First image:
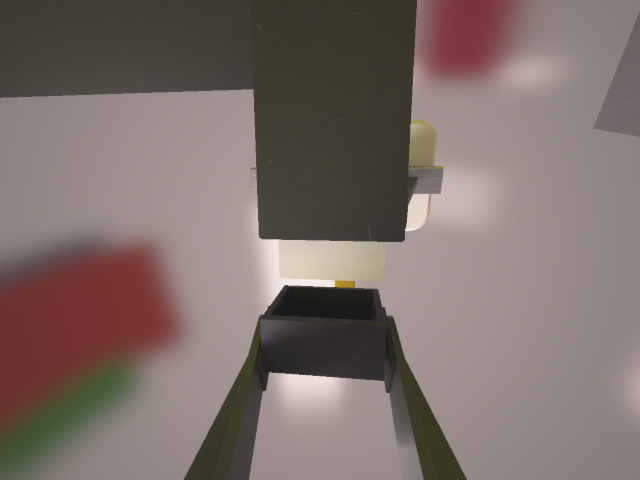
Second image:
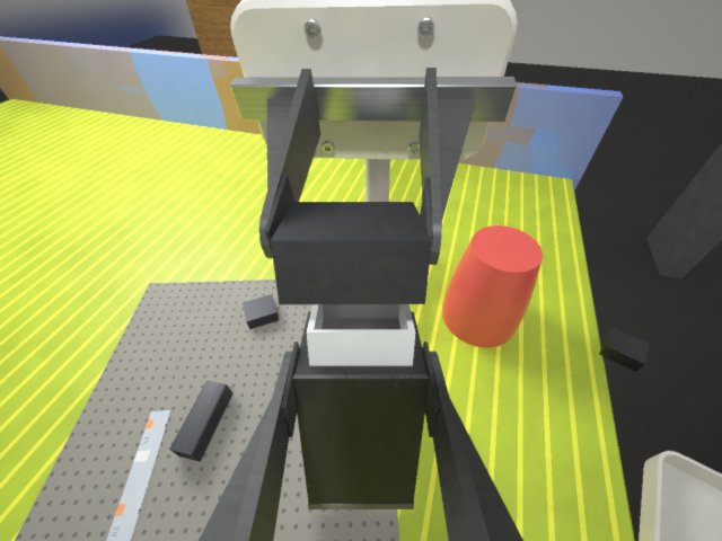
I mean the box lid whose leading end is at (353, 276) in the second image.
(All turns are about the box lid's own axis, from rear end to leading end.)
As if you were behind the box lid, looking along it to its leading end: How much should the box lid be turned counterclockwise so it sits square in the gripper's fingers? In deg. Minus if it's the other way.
-6
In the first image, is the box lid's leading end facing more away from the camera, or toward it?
Toward
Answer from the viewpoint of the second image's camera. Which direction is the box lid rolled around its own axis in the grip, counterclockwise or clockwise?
Counterclockwise
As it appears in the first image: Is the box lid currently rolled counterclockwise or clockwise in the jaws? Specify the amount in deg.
Clockwise, 6 deg
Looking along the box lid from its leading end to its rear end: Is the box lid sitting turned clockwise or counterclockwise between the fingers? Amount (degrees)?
Clockwise, 6 deg
